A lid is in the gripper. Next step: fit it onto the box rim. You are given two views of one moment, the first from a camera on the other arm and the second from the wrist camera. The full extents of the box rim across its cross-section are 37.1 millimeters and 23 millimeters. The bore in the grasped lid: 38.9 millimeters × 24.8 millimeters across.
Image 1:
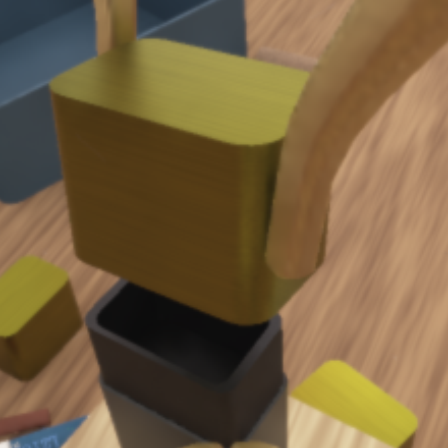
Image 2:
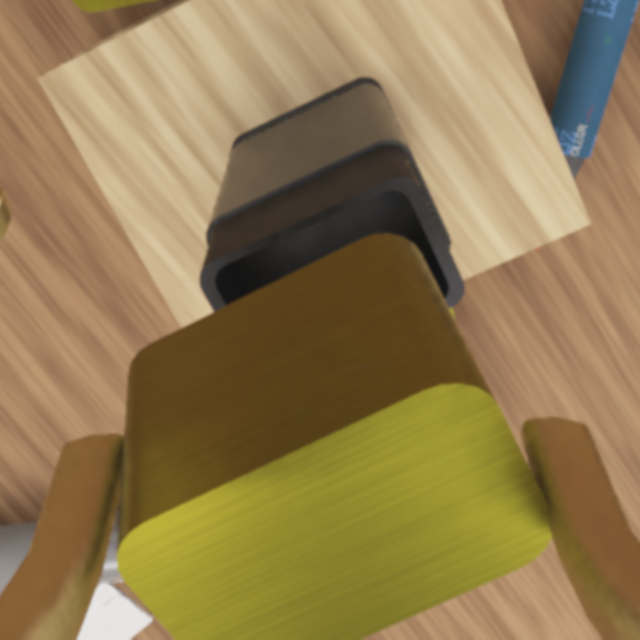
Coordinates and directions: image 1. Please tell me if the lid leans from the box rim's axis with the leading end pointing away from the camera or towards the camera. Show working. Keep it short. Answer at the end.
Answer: If it were straight, the lid would be seen about 45° from end-on
It's seen about 55° from end-on
Its tail end leans 55 - 45 = 10° away from the camera, so its leading end points towards the camera
Answer: Towards
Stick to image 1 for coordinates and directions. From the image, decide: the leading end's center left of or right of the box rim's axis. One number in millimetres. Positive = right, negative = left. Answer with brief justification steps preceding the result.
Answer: Leading end at [198, 252], box rim at [182, 319]
Gap along the axis ≈ 21.4 mm
Pushed straight on, it lands at [207, 326]
Its miss has a component of 24.4 px right
Scale that way ≈ 4.9 px/mm
Offset = 24.4 / 4.9 = 5.0 mm
Answer: 5.0
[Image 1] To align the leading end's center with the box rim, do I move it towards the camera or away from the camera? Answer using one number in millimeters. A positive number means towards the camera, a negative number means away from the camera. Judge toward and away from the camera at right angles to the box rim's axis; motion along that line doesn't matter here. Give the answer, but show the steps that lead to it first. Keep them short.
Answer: Image 1: leading end at [198, 252], box rim at [182, 319]
Image 2: leading end at [302, 368], box rim at [332, 285]
Let g be the gap along the axis, d the offset away from image 1's camera, and s the offset to the right in image 1
s ≈ 5.0 mm
In image 1 it looks 11.5 mm out along the axis: 0.65 g + 0.76 d - 0.02 s = 11.5
In image 2 it looks -4.9 mm across the axis (right is positive): 0.88 d - 0.47 s = -4.9
Solving: g = 21.2 mm, d = -2.9 mm
Answer: -2.9
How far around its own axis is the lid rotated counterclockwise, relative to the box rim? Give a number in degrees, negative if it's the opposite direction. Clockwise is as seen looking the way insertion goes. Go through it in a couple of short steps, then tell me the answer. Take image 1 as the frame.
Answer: Across its leading end, its midline runs from [109, 220] to [299, 290]
Matched to the box rim, that would run from [110, 219] to [298, 291]
So it's rolled about 1° counterclockwise
Answer: 1
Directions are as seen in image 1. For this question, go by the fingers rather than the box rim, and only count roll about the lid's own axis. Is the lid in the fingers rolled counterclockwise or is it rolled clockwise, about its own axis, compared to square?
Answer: Counterclockwise
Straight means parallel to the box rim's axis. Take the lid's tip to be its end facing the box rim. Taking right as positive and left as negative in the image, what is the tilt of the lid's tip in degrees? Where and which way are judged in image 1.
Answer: -5°
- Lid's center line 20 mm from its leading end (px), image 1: [195, 154]
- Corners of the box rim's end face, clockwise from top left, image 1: [144, 253], [288, 317], [227, 398], [77, 321]
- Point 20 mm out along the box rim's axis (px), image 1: [170, 251]
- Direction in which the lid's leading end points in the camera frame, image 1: [0.02, 0.79, 0.61]
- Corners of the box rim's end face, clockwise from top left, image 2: [190, 271], [412, 169], [471, 298], [258, 391]
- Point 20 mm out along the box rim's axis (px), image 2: [336, 340]
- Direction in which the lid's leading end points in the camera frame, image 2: [-0.13, -0.46, 0.88]
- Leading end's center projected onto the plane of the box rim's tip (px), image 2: [302, 305]
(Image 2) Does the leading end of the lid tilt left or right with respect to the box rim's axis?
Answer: Left
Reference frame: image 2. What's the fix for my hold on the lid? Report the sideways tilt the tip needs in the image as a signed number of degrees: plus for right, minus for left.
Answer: 7°
